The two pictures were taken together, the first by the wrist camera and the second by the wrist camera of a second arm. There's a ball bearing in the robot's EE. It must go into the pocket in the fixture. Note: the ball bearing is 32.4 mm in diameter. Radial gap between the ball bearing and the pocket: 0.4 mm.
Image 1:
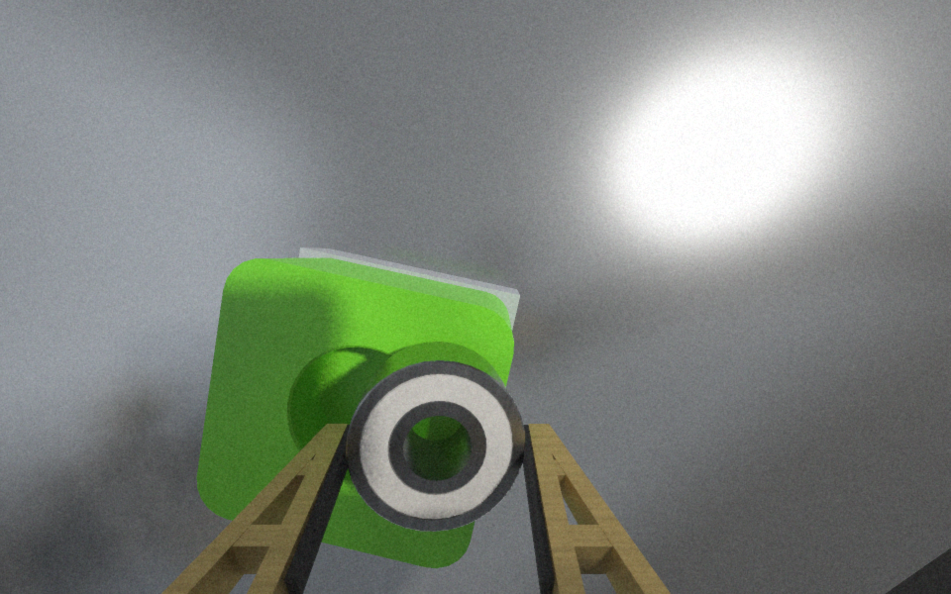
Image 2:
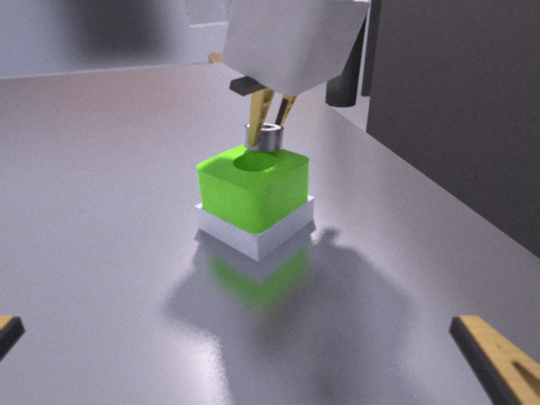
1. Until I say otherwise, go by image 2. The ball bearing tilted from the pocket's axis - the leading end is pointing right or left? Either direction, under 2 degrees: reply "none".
Left
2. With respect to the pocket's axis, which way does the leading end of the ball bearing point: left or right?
Left
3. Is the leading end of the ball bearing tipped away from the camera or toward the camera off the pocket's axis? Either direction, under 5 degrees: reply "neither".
Toward
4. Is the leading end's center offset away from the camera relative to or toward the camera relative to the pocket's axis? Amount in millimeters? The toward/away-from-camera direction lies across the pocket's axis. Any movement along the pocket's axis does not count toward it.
Away, 18.1 mm
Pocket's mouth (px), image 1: (357, 416)
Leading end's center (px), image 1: (436, 413)
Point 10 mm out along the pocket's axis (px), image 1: (341, 435)
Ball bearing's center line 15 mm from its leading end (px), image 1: (437, 445)
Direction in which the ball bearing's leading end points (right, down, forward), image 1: [-0.12, -0.10, 0.99]
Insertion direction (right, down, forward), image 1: [0.06, -0.10, 0.99]
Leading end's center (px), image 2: (263, 146)
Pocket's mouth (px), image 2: (254, 161)
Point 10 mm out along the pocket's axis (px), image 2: (253, 149)
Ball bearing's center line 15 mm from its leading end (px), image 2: (264, 127)
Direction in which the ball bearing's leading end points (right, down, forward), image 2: [-0.06, 0.92, 0.39]
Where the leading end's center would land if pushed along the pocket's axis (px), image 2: (263, 151)
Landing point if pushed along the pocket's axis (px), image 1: (439, 405)
